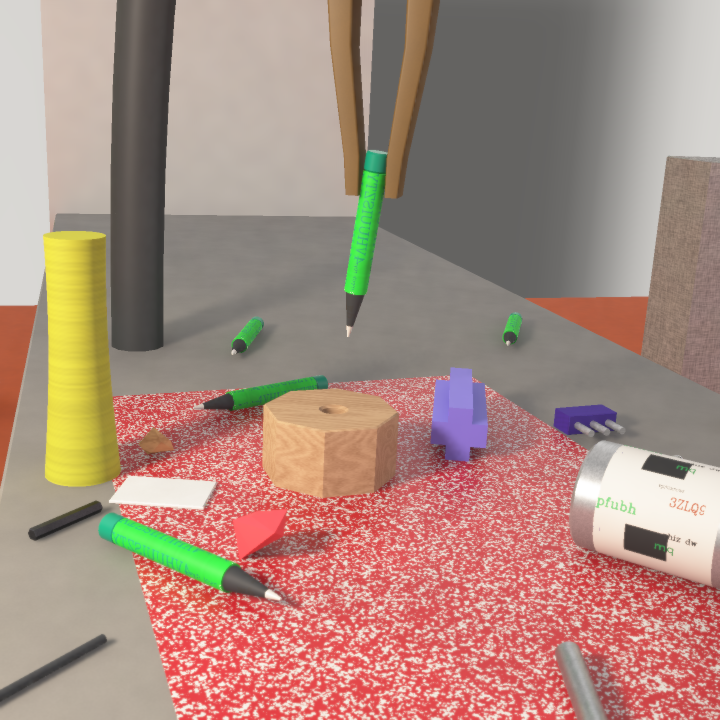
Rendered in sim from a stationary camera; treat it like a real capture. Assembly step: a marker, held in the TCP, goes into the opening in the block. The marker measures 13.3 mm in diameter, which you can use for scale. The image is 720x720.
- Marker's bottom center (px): [348, 336]
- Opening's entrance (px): [333, 409]
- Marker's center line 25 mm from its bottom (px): [354, 296]
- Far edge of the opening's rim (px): [333, 405]
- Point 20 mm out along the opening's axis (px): [334, 375]
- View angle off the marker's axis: 71°
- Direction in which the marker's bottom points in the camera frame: [-0.16, 0.93, 0.34]
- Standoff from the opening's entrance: 3.63 cm
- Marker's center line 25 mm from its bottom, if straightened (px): [349, 294]
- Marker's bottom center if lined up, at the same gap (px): [336, 347]
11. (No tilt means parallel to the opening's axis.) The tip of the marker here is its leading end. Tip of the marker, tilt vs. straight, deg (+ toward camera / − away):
-5°
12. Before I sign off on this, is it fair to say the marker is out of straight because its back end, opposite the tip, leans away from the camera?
No
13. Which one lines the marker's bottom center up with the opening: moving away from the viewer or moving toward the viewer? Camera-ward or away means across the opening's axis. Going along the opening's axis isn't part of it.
Toward
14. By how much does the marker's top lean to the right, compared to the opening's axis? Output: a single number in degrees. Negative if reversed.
7
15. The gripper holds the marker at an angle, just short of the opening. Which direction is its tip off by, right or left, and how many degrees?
Left, 7 degrees
